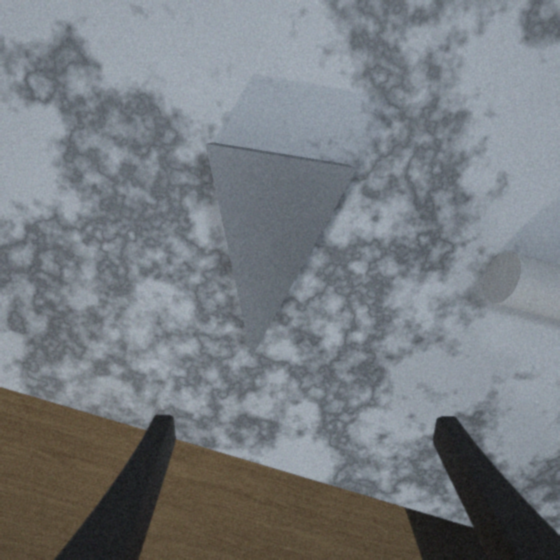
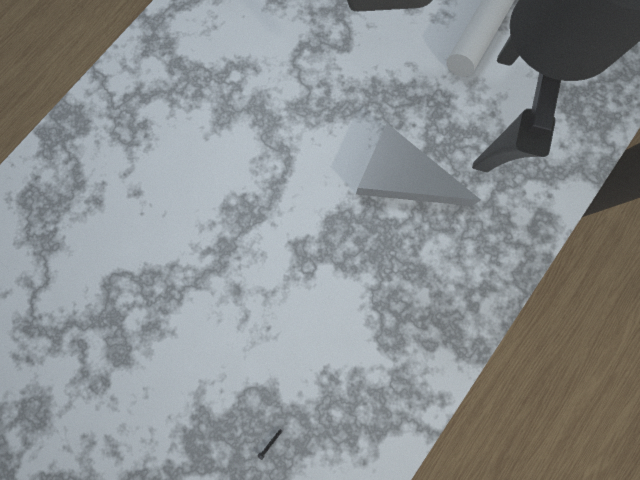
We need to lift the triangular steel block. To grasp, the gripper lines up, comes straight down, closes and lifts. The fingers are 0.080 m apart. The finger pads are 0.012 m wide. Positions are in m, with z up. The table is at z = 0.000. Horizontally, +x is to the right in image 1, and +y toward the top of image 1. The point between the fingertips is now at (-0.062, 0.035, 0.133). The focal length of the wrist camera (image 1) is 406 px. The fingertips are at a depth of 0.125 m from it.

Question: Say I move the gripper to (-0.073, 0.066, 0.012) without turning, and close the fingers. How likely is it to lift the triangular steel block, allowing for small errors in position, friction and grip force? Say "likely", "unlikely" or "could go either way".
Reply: likely

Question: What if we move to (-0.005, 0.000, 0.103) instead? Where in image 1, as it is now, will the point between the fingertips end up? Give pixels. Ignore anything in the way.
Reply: (437, 445)

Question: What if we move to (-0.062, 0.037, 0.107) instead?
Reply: (300, 375)

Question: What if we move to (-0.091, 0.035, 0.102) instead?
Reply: (224, 372)

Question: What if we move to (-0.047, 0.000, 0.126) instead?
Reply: (343, 494)

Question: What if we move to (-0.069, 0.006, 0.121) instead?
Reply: (282, 469)

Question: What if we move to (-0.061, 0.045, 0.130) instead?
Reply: (311, 398)

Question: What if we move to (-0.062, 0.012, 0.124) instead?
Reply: (302, 463)

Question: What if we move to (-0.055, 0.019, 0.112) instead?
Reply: (319, 424)
